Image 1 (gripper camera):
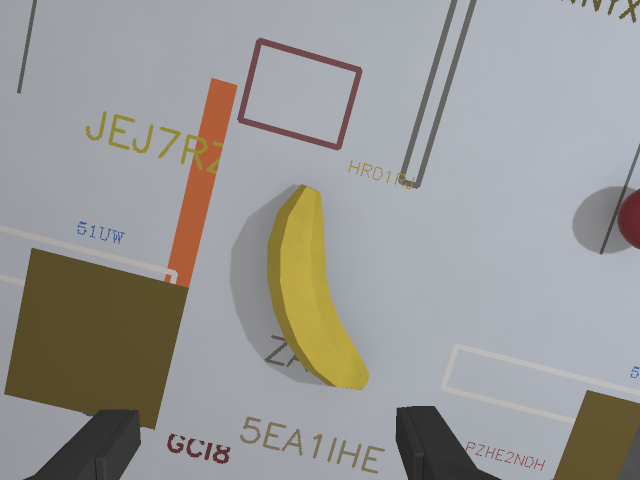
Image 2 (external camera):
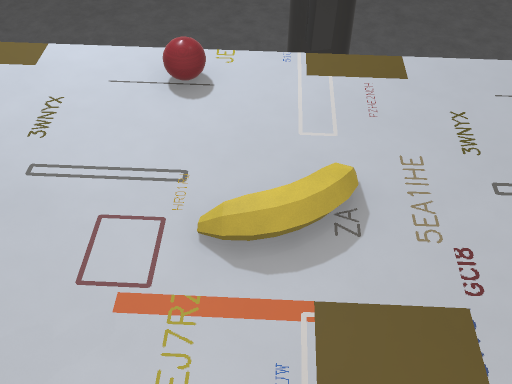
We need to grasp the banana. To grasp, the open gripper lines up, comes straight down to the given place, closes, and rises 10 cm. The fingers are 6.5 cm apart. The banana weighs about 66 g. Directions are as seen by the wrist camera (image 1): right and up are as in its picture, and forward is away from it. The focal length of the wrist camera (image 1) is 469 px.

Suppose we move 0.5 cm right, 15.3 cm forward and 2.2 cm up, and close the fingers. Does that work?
Yes

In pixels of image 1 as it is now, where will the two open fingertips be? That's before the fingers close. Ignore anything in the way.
(249, 283) and (361, 283)

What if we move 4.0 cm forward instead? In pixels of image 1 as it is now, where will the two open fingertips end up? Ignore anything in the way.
(185, 379) and (376, 377)

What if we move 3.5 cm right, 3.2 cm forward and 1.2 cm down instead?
(288, 424) and (488, 422)
